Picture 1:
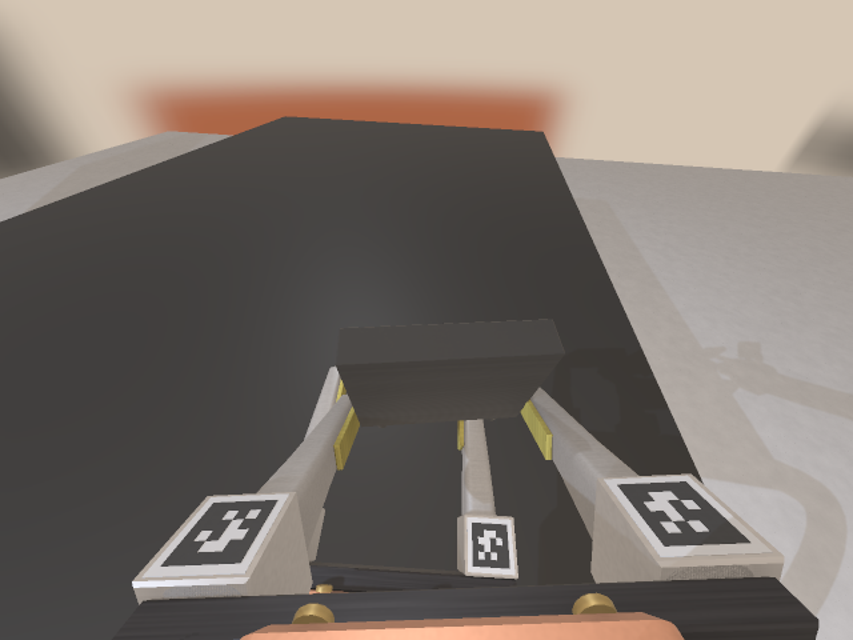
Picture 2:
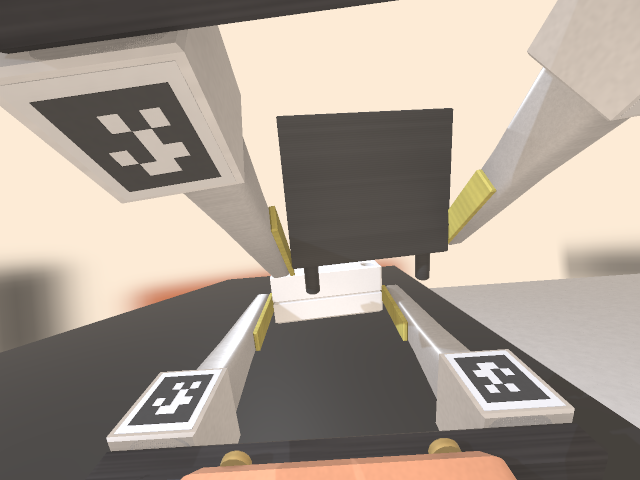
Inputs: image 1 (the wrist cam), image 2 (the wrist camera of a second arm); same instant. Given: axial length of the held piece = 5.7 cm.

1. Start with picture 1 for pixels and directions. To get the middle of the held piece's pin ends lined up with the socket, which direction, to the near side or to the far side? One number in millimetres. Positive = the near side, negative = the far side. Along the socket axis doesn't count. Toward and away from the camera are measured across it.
-27.5

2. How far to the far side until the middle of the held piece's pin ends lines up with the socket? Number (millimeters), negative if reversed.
27.5

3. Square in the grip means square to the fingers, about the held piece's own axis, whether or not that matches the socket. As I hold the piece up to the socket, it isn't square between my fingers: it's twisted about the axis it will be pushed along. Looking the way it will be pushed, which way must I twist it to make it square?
Clockwise

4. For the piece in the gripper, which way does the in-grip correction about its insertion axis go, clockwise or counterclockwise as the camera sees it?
clockwise

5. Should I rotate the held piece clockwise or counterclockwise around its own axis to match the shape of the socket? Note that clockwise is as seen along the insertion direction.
clockwise

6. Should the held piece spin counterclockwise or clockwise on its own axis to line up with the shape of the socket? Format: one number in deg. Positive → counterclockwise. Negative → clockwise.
-2.0

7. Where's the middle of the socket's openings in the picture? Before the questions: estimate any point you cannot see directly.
(403,356)

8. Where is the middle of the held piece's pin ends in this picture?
(436,418)

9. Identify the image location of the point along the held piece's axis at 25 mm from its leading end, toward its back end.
(441,392)

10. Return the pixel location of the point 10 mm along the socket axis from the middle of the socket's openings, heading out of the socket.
(402,344)

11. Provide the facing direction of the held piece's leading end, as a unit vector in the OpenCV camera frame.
[-0.03, 0.58, 0.81]

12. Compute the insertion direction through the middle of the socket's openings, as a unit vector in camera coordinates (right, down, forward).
[-0.03, 0.58, 0.81]

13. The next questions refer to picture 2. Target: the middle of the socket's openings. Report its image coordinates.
(325,268)

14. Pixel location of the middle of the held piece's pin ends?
(369,285)

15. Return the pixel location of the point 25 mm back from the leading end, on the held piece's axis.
(366,217)

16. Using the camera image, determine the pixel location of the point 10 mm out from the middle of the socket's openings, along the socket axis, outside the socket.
(323,248)

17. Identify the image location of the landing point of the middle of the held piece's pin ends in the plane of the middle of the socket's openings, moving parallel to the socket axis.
(369,289)

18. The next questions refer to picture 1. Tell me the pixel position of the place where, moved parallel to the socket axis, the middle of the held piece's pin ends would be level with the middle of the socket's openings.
(436,419)

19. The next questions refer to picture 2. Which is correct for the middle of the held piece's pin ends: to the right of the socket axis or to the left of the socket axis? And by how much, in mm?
17.7 mm right

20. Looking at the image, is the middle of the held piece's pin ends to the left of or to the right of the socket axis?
right
